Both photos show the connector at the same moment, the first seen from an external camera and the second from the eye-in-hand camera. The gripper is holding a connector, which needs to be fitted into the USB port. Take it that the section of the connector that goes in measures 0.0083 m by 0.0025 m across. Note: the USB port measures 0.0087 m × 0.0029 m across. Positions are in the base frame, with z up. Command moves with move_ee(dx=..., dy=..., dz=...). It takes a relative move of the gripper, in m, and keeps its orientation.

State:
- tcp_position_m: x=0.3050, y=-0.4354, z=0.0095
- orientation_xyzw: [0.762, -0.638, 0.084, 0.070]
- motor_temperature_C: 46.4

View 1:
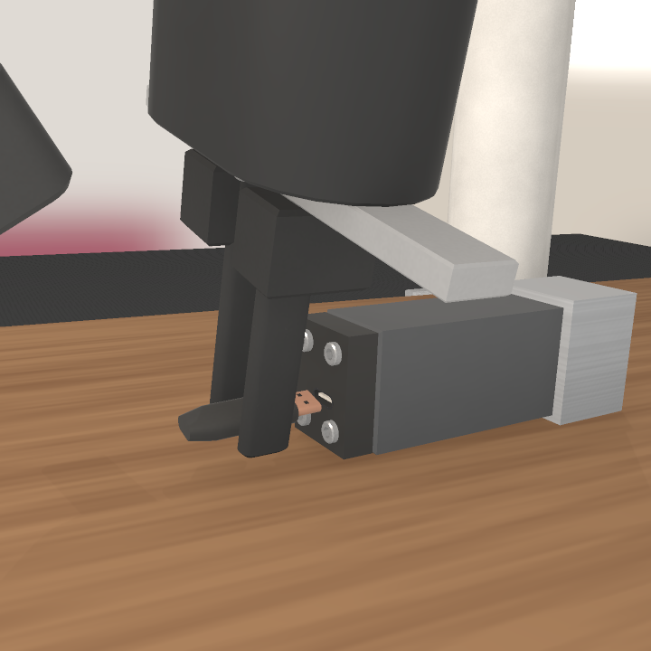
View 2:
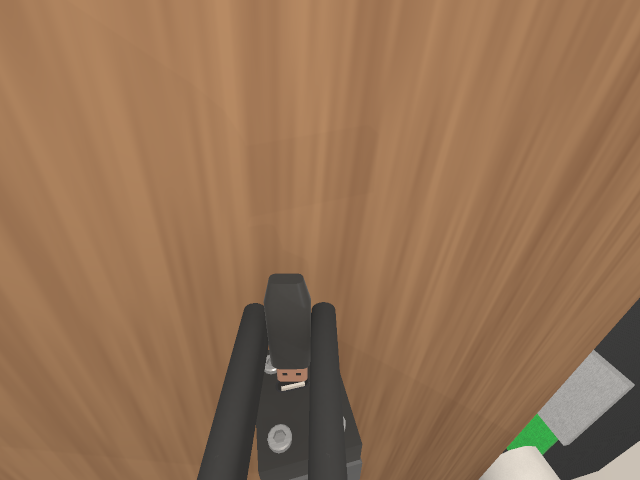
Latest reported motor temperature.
46.4 C
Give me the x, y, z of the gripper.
x=0.3050, y=-0.4354, z=0.0095
